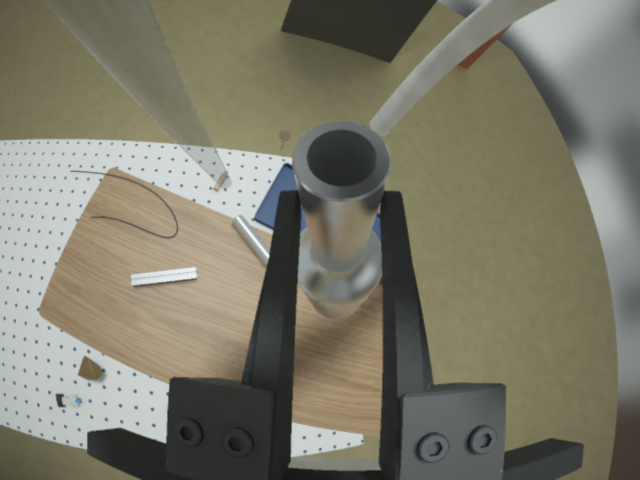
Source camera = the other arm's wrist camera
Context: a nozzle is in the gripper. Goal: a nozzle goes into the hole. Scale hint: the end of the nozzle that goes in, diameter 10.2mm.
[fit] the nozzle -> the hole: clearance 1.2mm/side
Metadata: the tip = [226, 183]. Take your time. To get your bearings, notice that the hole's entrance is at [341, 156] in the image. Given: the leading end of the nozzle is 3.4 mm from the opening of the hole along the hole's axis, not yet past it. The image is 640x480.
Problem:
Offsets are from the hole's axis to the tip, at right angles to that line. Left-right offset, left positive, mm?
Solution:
20.5 mm

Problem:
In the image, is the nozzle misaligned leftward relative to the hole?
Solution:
Yes

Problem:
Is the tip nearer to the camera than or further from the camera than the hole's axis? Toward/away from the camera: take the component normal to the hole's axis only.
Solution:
Nearer

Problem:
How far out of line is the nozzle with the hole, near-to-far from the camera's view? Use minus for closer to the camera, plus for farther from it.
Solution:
-1.2 mm

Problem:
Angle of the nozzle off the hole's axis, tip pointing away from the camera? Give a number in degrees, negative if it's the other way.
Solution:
0
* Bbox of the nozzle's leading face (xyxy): [220, 178, 232, 189]
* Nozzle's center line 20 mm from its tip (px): [168, 102]
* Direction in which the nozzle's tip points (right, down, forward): [0.08, 0.31, 0.95]
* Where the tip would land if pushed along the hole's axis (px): [232, 192]
